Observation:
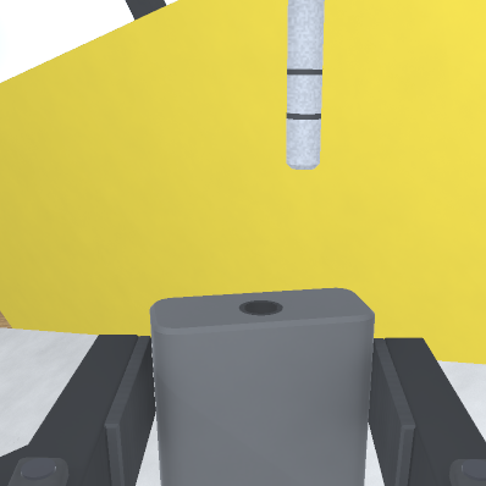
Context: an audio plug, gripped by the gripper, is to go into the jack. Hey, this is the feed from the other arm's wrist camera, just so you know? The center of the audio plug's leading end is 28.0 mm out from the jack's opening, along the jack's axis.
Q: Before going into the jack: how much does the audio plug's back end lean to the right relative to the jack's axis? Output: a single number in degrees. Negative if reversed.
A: 0
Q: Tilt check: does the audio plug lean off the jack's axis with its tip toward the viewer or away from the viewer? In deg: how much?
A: 0°
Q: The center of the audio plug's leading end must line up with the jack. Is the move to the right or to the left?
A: Left
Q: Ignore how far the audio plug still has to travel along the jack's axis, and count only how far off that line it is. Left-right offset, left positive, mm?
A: -7.9 mm
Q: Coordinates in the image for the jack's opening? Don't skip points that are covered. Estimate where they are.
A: (261, 307)
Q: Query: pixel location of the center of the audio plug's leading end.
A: (302, 168)
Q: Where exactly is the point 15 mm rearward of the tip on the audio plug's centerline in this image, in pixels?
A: (304, 83)
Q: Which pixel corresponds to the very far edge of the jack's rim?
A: (261, 302)
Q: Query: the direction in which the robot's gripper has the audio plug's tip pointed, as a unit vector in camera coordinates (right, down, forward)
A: [-0.01, 0.93, 0.36]
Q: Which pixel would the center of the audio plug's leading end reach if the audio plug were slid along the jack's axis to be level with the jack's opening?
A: (299, 308)
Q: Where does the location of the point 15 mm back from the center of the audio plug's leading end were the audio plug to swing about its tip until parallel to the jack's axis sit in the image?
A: (304, 83)
